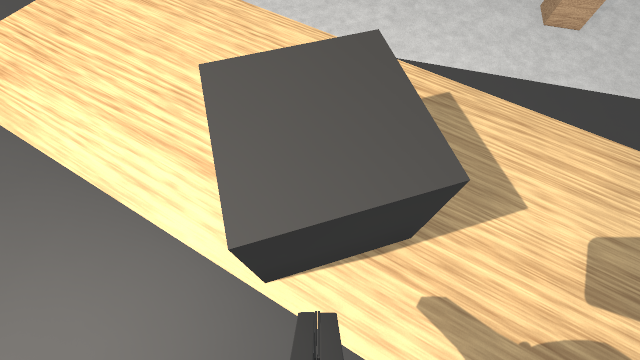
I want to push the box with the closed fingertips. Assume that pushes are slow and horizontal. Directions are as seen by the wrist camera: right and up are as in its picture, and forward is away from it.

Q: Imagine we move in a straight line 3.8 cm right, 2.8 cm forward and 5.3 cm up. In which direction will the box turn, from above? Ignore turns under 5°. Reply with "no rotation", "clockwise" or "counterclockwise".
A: counterclockwise
